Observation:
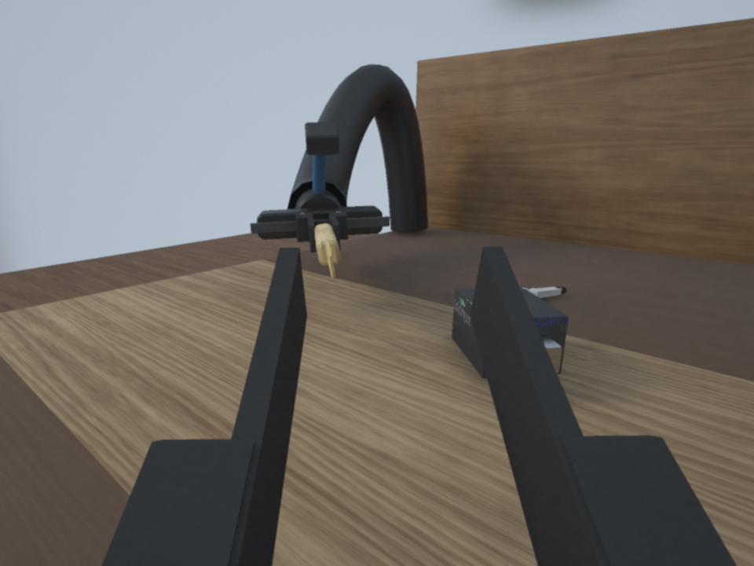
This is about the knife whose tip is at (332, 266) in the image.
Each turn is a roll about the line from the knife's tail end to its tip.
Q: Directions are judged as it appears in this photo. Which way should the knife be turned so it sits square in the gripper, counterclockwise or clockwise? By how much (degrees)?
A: clockwise, 6 degrees
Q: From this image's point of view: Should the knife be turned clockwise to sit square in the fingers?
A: yes
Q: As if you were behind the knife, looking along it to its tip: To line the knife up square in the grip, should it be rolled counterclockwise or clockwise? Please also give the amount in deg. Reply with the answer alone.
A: counterclockwise, 6 degrees
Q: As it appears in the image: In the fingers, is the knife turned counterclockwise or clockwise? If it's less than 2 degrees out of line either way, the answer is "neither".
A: counterclockwise
